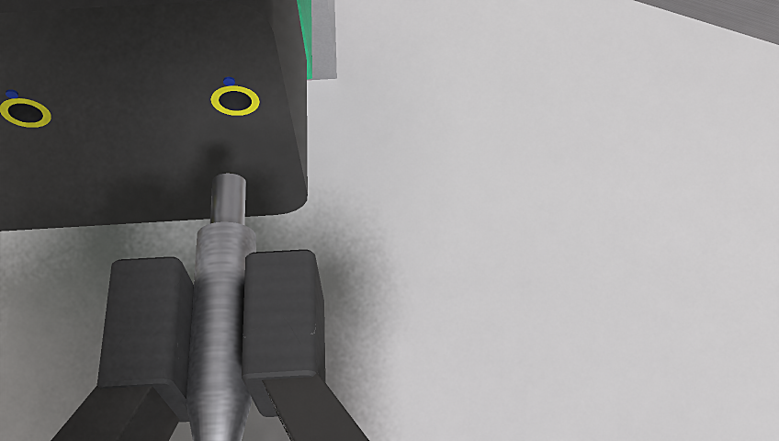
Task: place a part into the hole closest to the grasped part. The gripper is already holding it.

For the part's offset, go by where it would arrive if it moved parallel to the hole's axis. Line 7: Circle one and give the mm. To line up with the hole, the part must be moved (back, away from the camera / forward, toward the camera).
Back, away from the camera, 1.9 mm
